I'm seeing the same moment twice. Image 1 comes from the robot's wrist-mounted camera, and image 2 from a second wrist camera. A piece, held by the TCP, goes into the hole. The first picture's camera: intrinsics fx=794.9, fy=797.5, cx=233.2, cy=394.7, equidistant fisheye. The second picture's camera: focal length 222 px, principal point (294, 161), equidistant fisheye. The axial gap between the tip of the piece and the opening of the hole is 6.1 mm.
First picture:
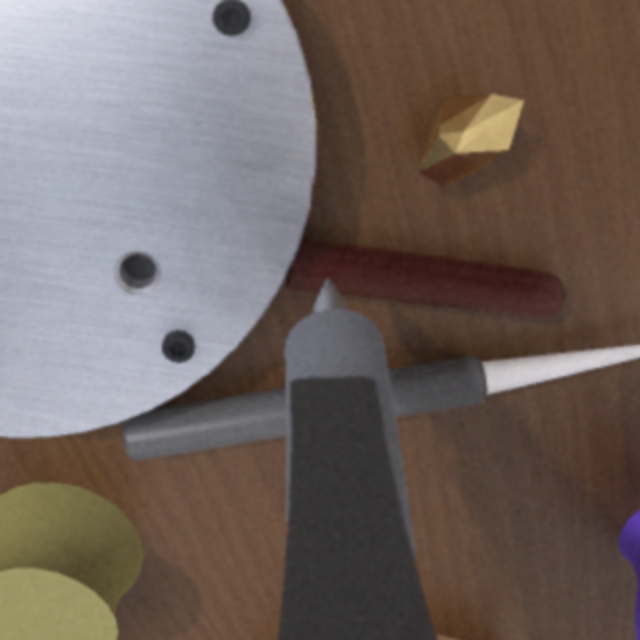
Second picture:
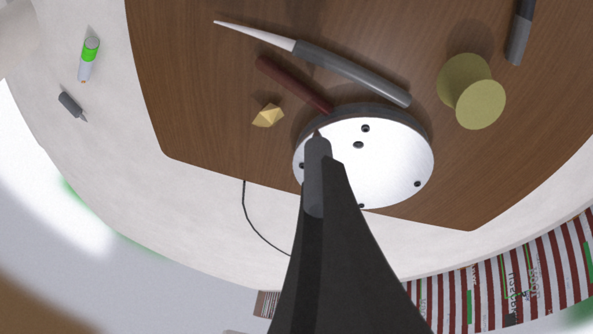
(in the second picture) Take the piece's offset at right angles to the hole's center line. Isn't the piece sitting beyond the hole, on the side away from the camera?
No
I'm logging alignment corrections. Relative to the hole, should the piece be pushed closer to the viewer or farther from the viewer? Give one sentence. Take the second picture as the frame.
It should be pushed farther from the viewer.
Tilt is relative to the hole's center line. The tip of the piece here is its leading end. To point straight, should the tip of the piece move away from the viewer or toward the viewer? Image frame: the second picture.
toward
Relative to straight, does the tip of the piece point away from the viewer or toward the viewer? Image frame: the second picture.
away
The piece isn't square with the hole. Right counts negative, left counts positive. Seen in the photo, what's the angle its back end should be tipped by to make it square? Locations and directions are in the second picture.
8°
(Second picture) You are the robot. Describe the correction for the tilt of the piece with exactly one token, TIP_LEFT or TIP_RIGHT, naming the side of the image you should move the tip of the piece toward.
TIP_RIGHT
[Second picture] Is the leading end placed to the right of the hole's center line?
No
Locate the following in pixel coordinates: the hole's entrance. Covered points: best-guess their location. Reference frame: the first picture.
(137, 273)
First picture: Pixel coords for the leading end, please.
(327, 280)
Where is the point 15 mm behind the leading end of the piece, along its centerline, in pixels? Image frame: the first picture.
(333, 340)
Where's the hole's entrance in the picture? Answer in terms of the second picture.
(358, 145)
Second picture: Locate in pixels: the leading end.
(316, 128)
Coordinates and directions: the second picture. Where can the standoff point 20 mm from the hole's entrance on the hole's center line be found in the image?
(358, 170)
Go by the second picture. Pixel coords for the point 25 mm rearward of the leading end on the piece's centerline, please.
(318, 158)
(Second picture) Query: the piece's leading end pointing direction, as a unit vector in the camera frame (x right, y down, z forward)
[0.04, -0.67, 0.74]
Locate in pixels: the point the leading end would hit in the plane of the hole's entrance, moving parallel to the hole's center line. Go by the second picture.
(317, 121)
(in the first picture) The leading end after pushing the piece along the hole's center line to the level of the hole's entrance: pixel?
(323, 266)
